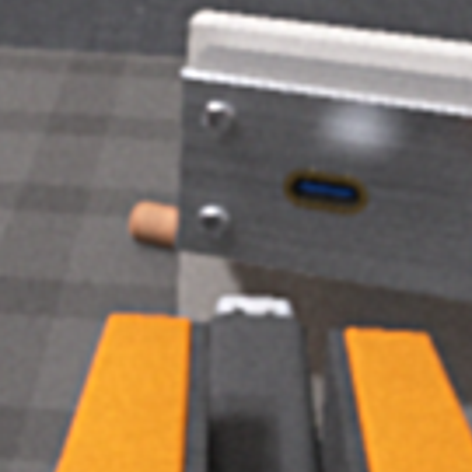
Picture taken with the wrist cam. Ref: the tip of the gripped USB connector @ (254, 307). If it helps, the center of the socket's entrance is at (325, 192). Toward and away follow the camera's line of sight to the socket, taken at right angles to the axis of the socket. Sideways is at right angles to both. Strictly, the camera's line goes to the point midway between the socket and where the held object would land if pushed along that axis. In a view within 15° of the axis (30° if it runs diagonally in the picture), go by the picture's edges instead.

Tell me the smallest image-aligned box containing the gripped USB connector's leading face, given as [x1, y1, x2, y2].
[217, 296, 290, 319]
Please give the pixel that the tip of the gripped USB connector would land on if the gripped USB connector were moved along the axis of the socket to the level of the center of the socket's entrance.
(307, 214)
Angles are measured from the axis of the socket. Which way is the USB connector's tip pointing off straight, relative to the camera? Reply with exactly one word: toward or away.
away
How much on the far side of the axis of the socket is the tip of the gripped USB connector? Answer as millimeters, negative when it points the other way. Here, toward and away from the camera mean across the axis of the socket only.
4
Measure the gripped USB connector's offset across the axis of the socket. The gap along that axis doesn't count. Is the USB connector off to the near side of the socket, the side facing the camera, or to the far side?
far
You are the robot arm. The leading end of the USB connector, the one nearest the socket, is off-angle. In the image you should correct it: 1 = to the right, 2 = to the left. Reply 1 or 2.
1
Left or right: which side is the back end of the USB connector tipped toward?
Right
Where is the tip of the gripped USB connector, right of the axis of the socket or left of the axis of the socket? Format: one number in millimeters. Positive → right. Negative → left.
-1
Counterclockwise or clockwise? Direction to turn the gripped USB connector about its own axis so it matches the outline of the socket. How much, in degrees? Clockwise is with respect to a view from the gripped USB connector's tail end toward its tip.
0 deg
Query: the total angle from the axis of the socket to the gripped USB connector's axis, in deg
16 deg
